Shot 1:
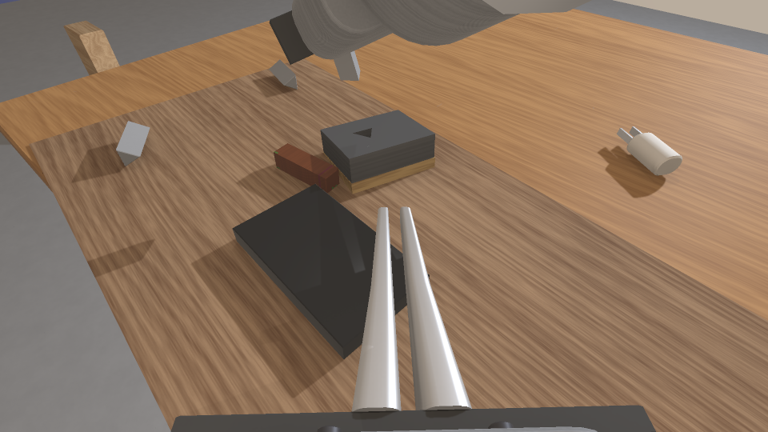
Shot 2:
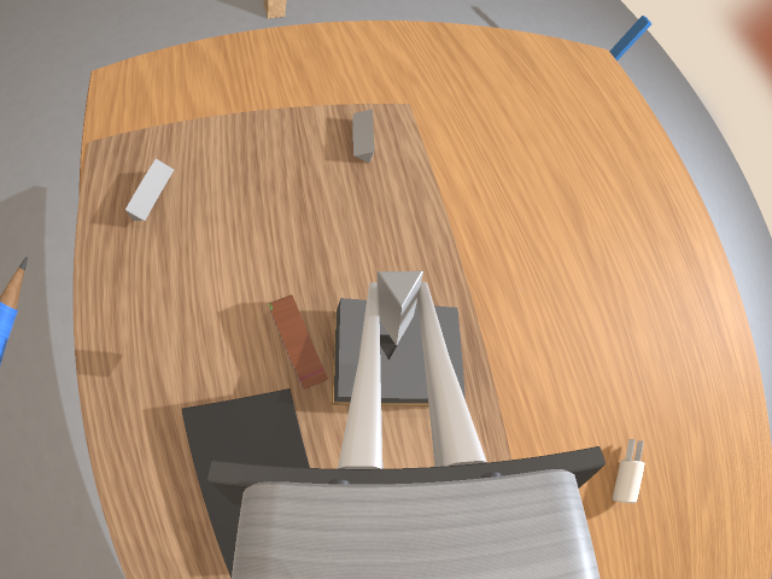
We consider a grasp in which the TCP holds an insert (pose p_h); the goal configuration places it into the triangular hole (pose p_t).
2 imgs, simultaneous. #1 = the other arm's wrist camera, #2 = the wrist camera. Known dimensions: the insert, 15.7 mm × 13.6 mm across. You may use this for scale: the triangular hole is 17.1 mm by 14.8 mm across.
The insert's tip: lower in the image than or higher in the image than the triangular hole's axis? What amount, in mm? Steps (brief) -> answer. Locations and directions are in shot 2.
Tip at [395, 326], triangular hole at [388, 343]
Gap along the axis ≈ 45.5 mm
Pushed straight in, it lands at [373, 354]
Its miss has a component of 11.8 px toward the bottom of the picture
Scale that way ≈ 1.75 px/mm
Offset = 11.8 / 1.75 = 6.7 mm
So: Lower, 6.7 mm

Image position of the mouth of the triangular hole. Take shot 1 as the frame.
[364, 132]

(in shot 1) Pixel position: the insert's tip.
[353, 77]

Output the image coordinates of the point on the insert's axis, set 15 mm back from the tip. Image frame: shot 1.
[346, 55]

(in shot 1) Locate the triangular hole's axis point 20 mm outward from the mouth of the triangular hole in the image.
[363, 107]

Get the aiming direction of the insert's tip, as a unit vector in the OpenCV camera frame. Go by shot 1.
[0.25, 0.71, 0.66]

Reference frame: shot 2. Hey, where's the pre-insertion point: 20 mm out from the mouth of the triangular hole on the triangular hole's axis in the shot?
[398, 331]

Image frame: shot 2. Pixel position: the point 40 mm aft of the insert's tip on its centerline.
[400, 284]

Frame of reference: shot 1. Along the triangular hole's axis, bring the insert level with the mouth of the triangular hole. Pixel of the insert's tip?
[358, 138]

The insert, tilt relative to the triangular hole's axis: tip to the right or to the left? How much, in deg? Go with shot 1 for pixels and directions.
Right, 12 degrees

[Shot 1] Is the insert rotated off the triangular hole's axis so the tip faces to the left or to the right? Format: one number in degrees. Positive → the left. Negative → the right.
-12
